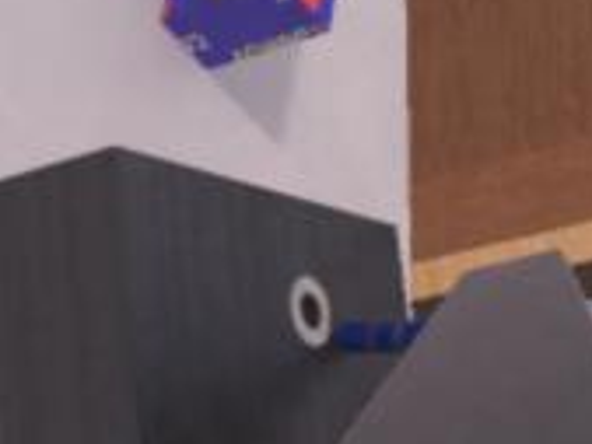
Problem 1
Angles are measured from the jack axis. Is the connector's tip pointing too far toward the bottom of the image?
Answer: No
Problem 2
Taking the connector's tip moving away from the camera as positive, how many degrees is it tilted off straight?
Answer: 7°
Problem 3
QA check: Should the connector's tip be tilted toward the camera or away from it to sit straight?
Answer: The tip should be tilted 7° toward the camera.
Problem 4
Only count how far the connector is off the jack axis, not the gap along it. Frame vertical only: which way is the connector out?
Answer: Toward the bottom
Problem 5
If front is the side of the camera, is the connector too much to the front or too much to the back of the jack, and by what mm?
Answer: Too much to the back, 5.0 mm.
